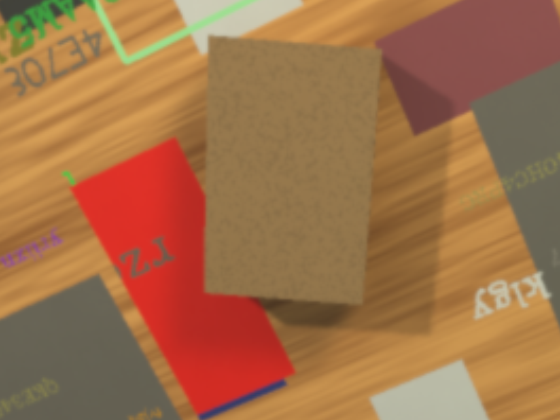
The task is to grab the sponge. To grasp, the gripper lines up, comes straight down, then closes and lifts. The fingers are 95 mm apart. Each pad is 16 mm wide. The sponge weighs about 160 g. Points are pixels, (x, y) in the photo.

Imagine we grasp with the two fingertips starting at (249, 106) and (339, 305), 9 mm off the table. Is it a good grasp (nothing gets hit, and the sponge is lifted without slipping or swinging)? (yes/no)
no
